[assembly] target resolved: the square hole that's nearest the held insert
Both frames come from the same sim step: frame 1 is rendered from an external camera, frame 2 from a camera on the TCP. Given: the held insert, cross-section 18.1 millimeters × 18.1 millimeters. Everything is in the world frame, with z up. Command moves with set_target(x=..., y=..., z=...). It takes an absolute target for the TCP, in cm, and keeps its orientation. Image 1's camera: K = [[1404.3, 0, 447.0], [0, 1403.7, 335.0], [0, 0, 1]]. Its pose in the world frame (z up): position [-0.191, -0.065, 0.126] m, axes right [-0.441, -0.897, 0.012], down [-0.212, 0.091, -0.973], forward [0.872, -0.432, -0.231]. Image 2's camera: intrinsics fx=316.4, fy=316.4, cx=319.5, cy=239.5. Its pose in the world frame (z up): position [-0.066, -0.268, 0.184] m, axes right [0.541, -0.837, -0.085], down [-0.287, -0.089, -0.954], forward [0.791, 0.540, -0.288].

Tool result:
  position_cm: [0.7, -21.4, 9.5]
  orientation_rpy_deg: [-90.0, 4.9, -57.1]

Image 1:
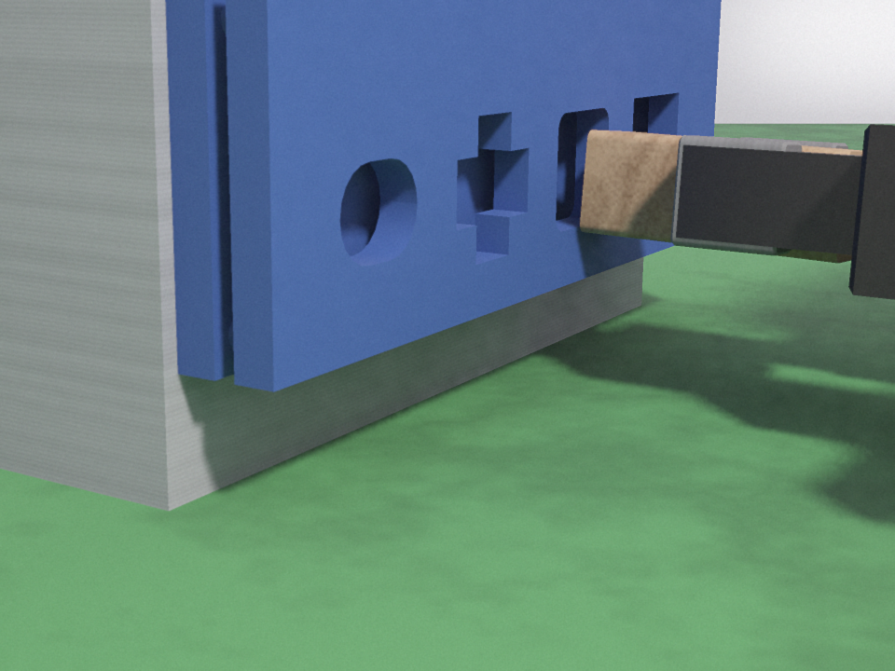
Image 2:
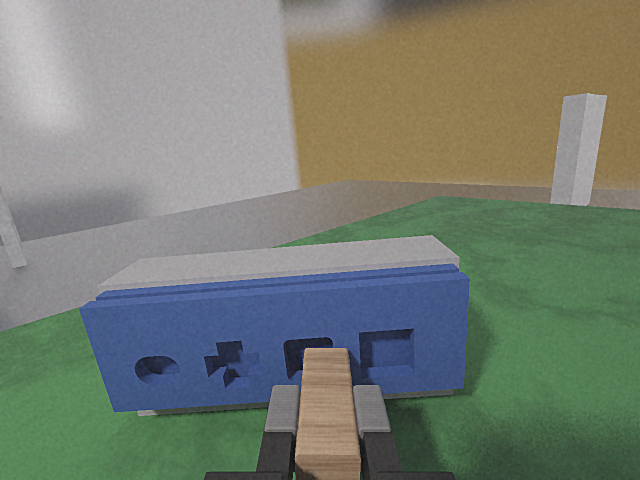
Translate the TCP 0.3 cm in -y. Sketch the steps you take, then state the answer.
Now at [0.7, -21.4, 9.5]
Move by [0.0, -0.3, 0.0]
x: 0.7 + 0.0 = 0.7
y: -21.4 - 0.3 = -21.7
z: 9.5 + 0.0 = 9.5
Answer: set_target(x=0.7, y=-21.7, z=9.5)
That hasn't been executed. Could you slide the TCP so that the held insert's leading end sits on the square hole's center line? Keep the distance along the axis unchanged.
set_target(x=0.3, y=-20.8, z=9.8)
